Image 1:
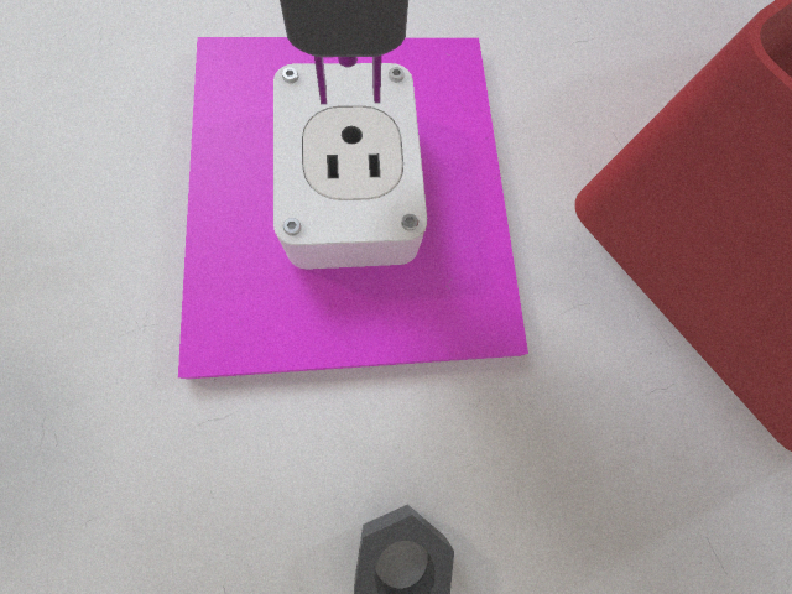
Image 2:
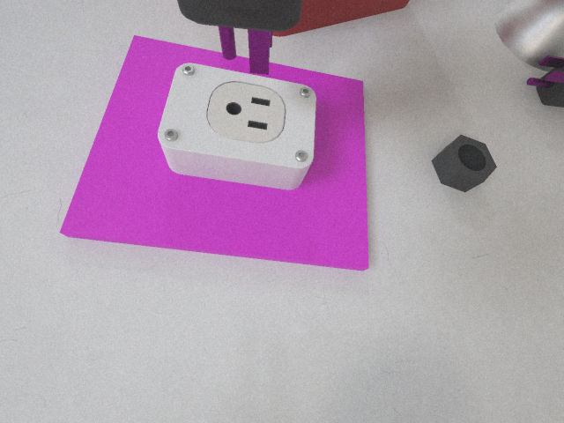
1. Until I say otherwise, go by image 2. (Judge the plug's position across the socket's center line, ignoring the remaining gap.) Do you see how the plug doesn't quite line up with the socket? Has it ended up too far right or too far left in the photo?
It's ended up too far left.
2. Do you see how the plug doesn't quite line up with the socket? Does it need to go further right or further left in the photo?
It needs to go further right.
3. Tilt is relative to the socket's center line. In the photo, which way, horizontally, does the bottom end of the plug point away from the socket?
Right
